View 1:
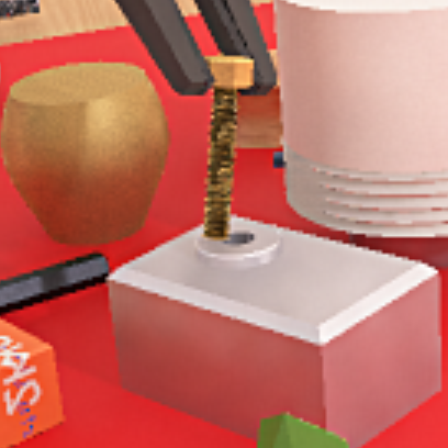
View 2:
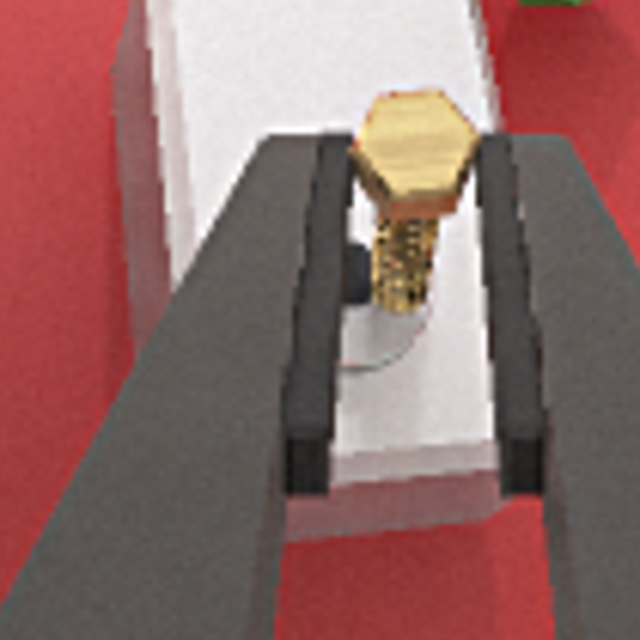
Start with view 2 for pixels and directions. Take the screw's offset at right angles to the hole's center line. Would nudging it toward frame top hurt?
No
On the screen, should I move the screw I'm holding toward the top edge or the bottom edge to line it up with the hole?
top
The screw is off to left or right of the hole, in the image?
Right
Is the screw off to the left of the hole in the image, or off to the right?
It's off to the right.
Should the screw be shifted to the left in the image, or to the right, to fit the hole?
It should be shifted to the left.
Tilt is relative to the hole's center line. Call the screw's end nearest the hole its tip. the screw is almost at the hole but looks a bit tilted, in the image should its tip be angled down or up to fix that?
its tip should be angled down.
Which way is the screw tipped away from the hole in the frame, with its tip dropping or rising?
rising
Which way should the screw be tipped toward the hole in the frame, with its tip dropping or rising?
dropping
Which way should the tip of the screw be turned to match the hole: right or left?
Left
